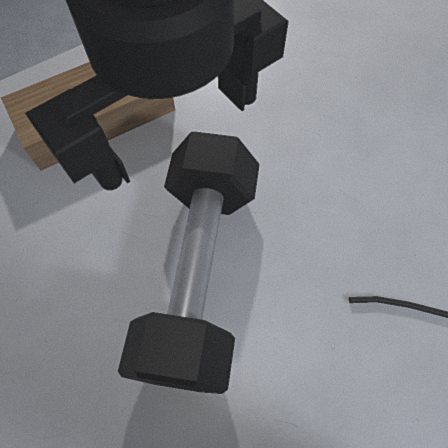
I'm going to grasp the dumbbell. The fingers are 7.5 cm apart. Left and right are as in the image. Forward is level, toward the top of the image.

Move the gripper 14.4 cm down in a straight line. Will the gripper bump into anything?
Yes.
